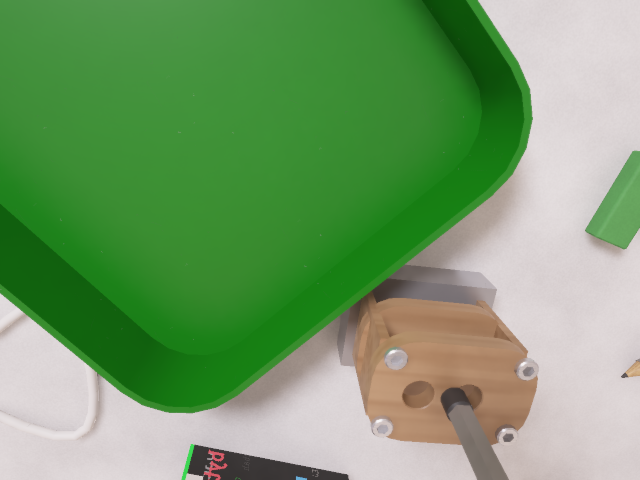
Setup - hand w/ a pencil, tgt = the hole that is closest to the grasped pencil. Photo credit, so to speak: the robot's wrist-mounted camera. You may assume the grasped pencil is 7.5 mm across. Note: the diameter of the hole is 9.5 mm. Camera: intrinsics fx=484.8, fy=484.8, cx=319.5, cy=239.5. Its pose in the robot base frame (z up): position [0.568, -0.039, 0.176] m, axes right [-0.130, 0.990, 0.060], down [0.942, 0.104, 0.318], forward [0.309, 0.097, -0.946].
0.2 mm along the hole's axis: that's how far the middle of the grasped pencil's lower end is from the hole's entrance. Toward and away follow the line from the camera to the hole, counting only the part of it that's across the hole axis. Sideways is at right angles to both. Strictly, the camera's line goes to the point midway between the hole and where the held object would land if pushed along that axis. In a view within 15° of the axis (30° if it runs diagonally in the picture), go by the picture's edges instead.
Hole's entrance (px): (466,399)
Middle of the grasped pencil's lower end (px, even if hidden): (452,396)
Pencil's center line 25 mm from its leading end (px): (482,458)
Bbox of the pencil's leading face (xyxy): [442, 388, 461, 404]
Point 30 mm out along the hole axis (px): (510,478)
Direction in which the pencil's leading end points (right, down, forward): [-0.04, -0.30, 0.95]
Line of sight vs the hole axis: 41.2°
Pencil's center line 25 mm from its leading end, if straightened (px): (484,459)
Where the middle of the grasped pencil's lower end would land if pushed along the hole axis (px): (451,395)
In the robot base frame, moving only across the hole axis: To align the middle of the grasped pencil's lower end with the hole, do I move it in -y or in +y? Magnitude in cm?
+y, 0.5 cm
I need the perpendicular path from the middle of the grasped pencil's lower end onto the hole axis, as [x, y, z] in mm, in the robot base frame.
[0.8, 4.7, 0.0]
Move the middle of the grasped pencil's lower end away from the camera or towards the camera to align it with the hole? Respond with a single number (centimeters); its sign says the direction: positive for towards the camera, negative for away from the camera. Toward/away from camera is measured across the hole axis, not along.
-0.3
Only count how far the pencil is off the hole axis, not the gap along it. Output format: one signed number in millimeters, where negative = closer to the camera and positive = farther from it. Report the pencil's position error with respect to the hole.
-3
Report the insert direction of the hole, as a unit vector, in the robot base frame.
[0.00, 0.00, -1.00]
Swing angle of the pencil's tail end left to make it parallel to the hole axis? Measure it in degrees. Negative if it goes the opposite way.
-0.7
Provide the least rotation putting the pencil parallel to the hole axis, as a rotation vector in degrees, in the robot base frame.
[-1, 1, 0]
